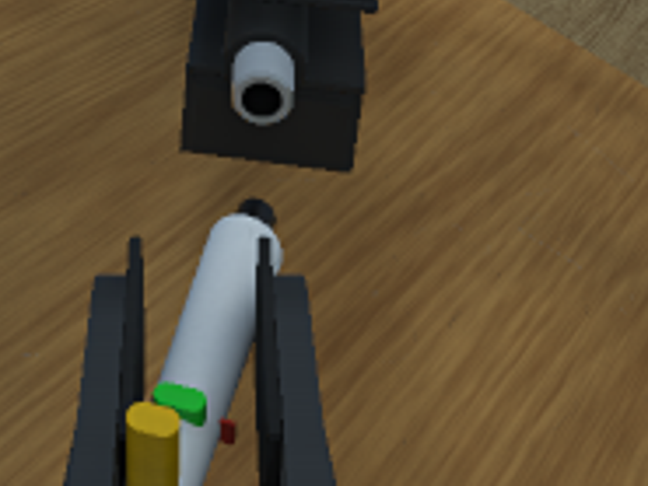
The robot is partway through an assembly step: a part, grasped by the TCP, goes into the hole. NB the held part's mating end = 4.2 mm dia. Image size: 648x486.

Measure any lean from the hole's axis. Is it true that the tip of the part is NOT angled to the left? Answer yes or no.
yes
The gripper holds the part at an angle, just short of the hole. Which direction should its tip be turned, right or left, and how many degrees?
Left, 11 degrees
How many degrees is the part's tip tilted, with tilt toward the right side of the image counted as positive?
11°
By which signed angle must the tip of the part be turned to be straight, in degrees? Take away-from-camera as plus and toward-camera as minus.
-5°
